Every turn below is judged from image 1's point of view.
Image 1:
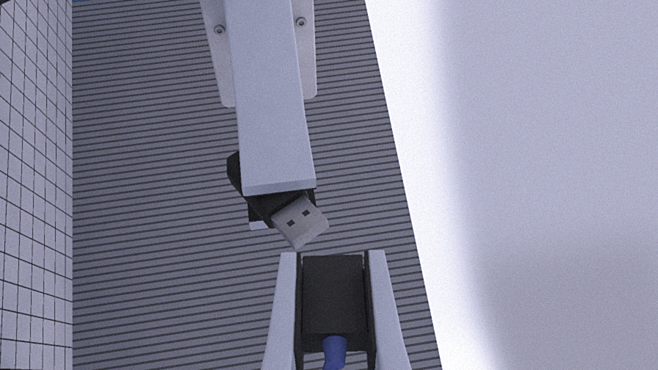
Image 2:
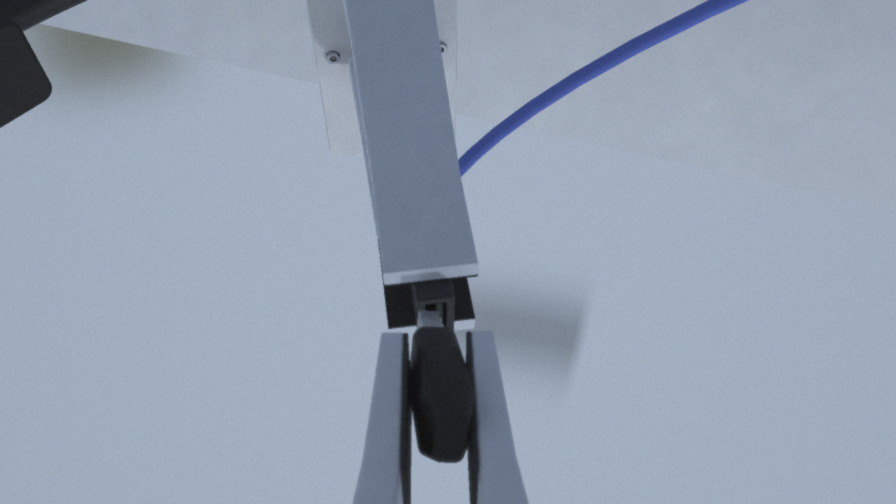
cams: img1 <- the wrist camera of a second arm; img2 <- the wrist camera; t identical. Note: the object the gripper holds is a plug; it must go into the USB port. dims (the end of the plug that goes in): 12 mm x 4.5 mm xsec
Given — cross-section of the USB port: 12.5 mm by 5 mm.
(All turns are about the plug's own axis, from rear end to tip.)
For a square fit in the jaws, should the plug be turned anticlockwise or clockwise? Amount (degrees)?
Clockwise, 7°

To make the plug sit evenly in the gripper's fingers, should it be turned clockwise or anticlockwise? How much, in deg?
Clockwise, 7°
